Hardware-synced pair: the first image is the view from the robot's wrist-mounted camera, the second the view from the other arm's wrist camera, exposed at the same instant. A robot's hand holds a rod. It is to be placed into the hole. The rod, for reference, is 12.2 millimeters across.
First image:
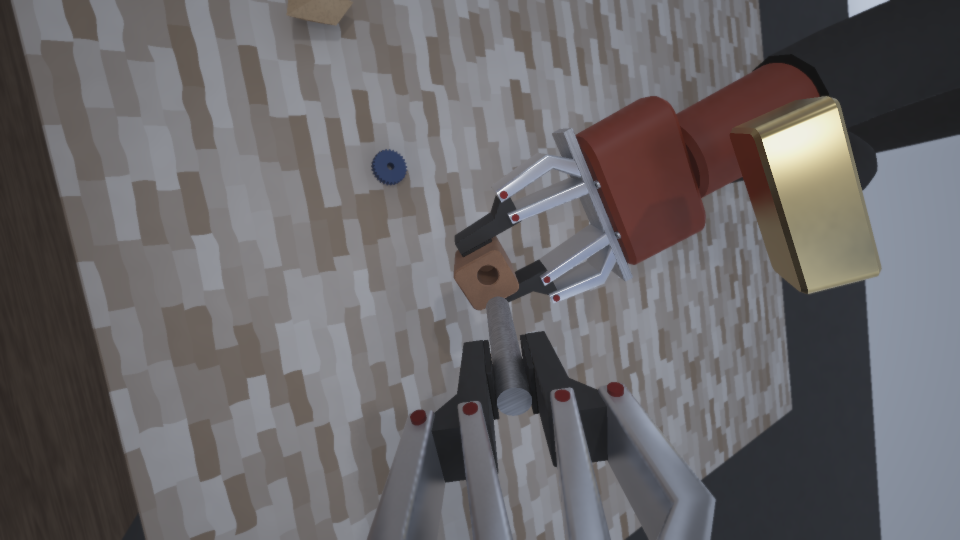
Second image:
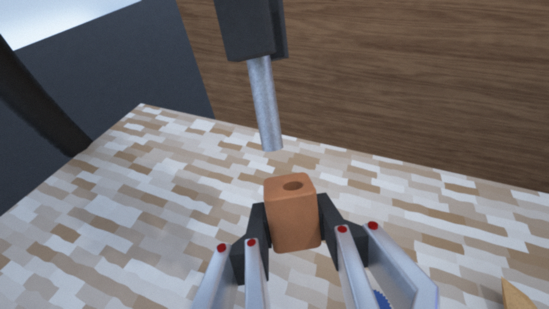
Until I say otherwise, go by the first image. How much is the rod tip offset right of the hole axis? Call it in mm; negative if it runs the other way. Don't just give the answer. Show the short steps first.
Tip at (497, 307), hole at (487, 275)
Gap along the axis ≈ 24.7 mm
Pushed straight in, it lands at (493, 287)
Its miss has a component of 4.0 px right
Scale that way ≈ 1.72 px/mm
Offset = 4.0 / 1.72 = 2.3 mm
So: 2.3
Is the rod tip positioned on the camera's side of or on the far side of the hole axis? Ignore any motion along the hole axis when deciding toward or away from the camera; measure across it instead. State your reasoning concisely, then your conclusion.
The first image: tip at (497, 307), hole at (487, 275)
The second image: tip at (272, 148), hole at (292, 185)
Let g be the gap along the axis, d the offset away from the first image's camera, and s the offset to the right in the first image
s ≈ 2.3 mm
In the first image it looks 16.9 mm out along the axis: 0.39 g + 0.92 d - 0.01 s = 16.9
In the second image it looks 22.0 mm out along the axis: 0.89 g + 0.12 d - 0.43 s = 22.0
Solving: g = 24.8 mm, d = 7.9 mm
So: Far side
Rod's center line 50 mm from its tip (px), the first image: (508, 366)
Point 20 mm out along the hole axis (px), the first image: (490, 290)
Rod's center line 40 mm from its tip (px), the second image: (260, 74)
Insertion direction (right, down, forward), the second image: [0.15, 0.94, 0.30]
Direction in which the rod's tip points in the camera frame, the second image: [0.15, 0.94, 0.30]
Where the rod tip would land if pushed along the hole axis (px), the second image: (279, 186)
